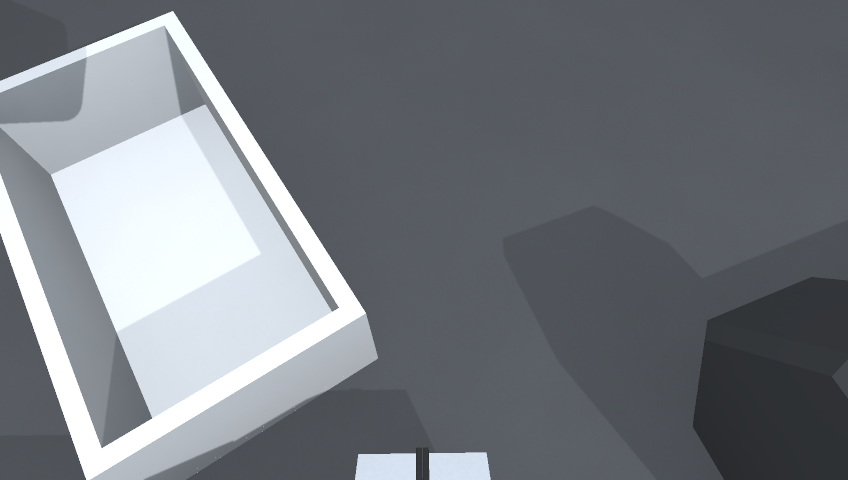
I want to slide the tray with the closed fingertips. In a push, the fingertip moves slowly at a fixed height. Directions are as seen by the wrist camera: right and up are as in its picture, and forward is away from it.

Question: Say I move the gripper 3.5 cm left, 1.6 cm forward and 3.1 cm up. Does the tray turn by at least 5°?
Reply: No.

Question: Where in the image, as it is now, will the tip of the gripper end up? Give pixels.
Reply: (276, 319)

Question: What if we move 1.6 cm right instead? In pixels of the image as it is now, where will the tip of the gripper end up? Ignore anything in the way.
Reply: (498, 477)

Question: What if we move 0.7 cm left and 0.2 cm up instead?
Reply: (389, 469)
